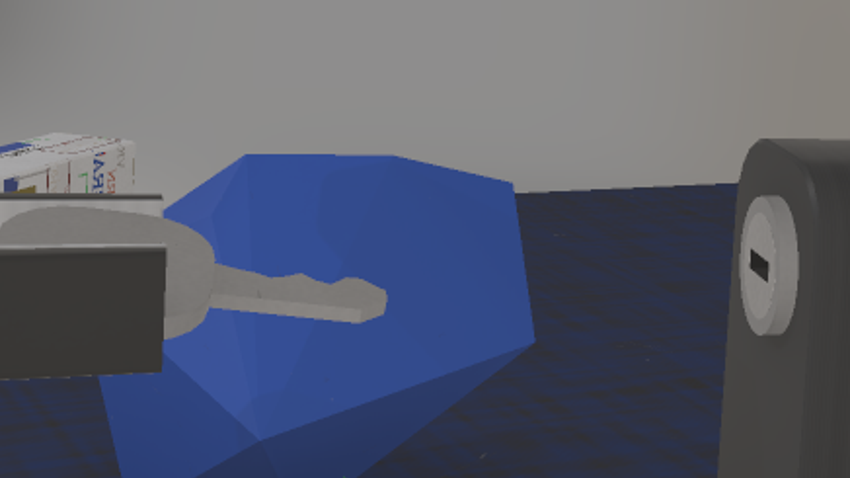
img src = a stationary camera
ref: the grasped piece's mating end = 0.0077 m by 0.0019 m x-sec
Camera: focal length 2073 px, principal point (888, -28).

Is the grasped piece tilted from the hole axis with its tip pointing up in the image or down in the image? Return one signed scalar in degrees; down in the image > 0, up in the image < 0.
7
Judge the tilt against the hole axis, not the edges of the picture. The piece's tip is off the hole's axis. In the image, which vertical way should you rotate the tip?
Up
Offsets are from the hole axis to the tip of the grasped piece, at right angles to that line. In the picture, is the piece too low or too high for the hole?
It's too low in the picture.
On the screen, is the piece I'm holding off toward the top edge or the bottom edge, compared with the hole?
bottom
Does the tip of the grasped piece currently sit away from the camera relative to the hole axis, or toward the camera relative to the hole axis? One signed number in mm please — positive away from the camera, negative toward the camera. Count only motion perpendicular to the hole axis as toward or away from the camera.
-1
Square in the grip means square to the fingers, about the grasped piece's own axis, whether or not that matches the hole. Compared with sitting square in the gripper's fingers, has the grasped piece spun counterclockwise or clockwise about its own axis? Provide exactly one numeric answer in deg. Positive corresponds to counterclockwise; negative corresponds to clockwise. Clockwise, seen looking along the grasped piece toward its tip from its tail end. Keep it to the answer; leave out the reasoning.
-17
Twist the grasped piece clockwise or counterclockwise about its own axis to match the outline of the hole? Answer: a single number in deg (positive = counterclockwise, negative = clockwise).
17
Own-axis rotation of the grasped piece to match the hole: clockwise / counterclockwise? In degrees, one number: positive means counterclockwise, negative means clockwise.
17
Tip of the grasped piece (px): (385, 302)
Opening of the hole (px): (759, 265)
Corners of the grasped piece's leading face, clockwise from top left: (386, 290), (386, 300), (383, 314), (383, 304)
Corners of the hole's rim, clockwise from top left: (751, 248), (769, 263), (768, 283), (749, 268)
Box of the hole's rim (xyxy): [749, 248, 769, 283]
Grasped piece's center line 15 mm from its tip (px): (257, 288)
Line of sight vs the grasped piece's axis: 83 deg
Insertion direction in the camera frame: [0.94, 0.04, 0.35]
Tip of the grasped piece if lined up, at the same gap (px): (385, 268)
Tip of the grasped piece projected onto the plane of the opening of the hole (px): (760, 297)
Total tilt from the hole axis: 7 deg
